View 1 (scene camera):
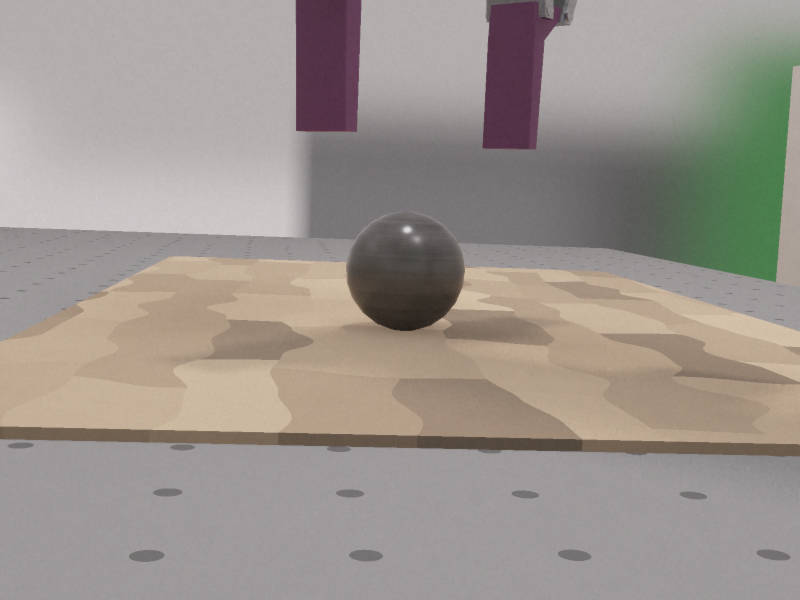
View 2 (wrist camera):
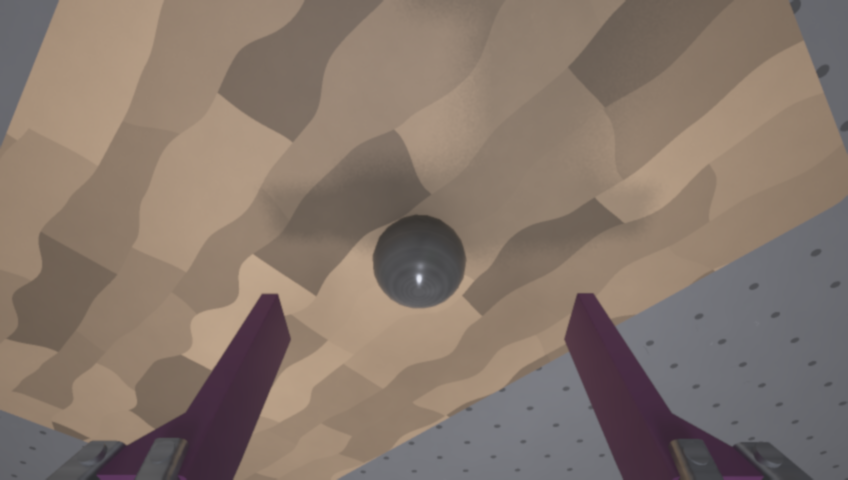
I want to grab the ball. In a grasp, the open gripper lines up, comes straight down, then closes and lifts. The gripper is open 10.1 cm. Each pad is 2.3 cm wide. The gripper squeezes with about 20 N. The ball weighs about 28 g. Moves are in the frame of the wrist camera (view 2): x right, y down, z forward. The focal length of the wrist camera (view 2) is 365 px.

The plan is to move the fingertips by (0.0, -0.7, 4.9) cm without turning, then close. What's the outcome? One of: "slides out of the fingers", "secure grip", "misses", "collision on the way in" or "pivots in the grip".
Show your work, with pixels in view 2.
Open fingertips: (323, 283) and (530, 282)
Their height above the table: 2.6 cm
Way in: clear.
The fingers overlap it by 1.8 cm from their tips.
Width at the pads: 4.3 cm
Once gripped, the pads press on it about 10° from head-on.
Weight: about 28 g
Center of mass: (419, 261), 1.0 cm horizontally from the middle of where it's gripped
The pads can hold that.
Answer: secure grip

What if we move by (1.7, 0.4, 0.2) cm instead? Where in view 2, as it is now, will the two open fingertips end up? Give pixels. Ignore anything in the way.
(335, 326) and (615, 326)

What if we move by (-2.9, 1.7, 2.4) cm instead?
(238, 347) and (479, 347)

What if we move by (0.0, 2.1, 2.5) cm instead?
(307, 354) and (546, 354)

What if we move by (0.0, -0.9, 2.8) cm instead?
(309, 283) and (544, 282)

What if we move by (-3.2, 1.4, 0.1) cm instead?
(195, 356) and (478, 356)

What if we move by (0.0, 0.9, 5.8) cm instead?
(327, 310) and (524, 310)

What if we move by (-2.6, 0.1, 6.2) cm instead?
(280, 294) and (472, 293)

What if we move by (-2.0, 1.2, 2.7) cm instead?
(263, 333) and (498, 333)
